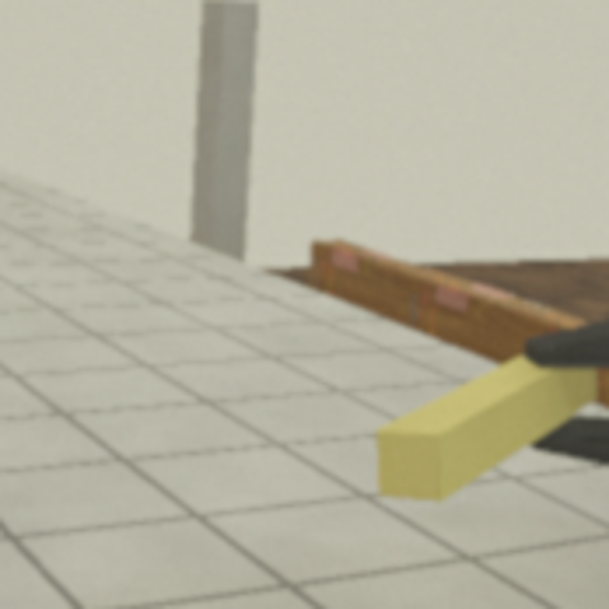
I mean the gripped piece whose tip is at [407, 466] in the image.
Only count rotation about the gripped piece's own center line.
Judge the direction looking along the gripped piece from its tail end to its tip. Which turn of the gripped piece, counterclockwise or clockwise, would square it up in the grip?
Counterclockwise
